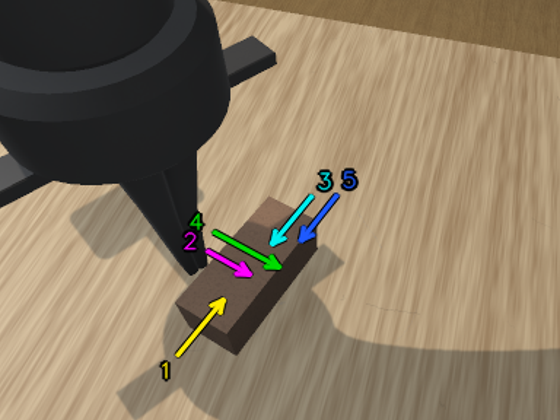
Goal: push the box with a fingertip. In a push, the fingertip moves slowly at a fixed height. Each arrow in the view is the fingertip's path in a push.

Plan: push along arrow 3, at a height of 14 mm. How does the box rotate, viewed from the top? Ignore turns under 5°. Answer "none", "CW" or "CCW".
none
